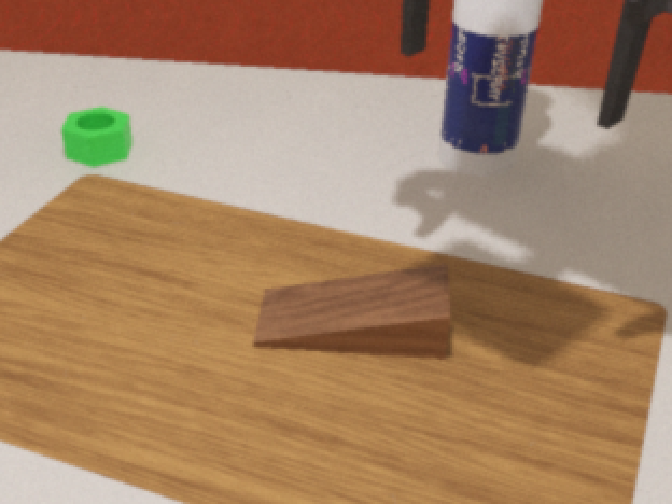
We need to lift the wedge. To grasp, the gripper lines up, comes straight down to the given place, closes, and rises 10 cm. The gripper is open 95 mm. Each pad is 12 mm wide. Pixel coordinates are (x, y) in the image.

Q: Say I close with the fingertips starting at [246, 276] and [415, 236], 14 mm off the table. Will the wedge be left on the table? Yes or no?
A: Yes
